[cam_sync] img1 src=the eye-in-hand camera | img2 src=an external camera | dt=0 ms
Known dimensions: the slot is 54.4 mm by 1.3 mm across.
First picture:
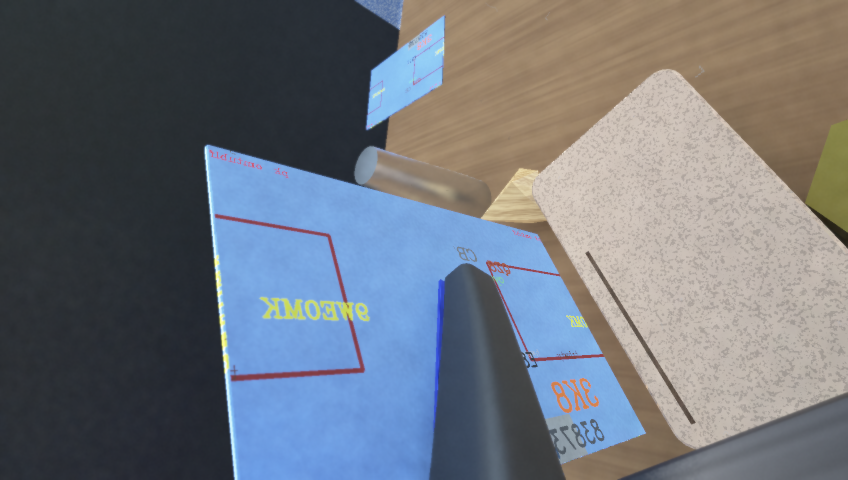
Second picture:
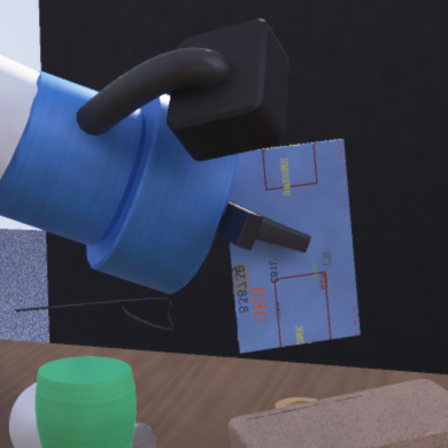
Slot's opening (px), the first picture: [634, 329]
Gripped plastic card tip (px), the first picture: [584, 322]
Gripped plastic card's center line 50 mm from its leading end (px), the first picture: [439, 316]
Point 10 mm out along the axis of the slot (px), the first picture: [620, 330]
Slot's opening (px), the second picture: [302, 407]
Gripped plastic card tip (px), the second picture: [300, 343]
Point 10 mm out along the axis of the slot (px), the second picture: [299, 385]
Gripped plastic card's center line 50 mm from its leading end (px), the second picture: [290, 230]
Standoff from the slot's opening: 28.4 mm
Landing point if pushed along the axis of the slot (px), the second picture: [308, 406]
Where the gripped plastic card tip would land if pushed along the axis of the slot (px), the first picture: [629, 321]
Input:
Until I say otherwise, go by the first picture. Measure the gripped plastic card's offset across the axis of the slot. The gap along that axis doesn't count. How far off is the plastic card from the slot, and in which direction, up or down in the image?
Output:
2.4 mm up
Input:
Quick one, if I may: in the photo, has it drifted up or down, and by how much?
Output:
Up, 2.4 mm
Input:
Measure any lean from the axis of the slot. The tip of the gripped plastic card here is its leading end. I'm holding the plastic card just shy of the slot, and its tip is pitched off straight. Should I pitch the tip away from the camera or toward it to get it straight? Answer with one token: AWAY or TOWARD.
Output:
AWAY
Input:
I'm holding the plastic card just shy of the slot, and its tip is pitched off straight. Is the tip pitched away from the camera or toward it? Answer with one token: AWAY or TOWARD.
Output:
TOWARD
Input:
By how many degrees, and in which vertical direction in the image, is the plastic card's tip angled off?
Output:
2° down
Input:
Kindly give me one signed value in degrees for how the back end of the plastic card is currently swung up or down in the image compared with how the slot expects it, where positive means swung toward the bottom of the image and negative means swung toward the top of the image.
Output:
-2°
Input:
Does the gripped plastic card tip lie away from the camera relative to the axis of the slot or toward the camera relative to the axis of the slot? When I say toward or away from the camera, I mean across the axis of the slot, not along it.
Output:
Away
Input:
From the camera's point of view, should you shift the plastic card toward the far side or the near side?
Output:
The near side
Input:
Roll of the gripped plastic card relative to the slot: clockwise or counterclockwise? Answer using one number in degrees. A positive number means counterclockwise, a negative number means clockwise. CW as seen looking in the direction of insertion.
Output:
0
